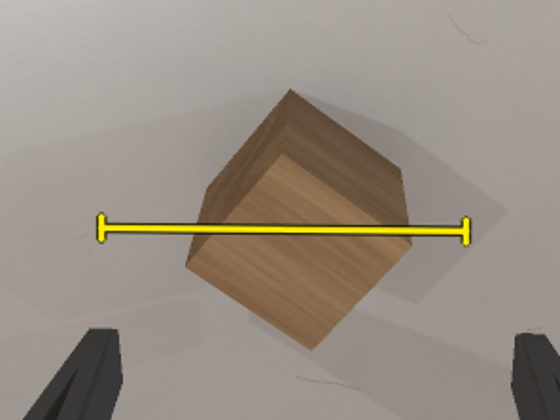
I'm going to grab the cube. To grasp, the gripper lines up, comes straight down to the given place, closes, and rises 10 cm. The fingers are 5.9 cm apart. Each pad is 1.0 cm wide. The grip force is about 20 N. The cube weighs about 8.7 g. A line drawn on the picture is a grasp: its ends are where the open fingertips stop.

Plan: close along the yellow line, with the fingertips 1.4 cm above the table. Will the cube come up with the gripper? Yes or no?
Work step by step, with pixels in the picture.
Open fingertips: (101, 228) and (466, 231)
Way in: clear.
The fingers overlap it by 1.0 cm from their tips.
Width at the pads: 3.3 cm
Once gripped, the pads press on it head-on.
Weight: about 8.7 g
Center of mass: (300, 214), 0.2 cm horizontally from the middle of where it's gripped
The pads can hold that.
Answer: Yes
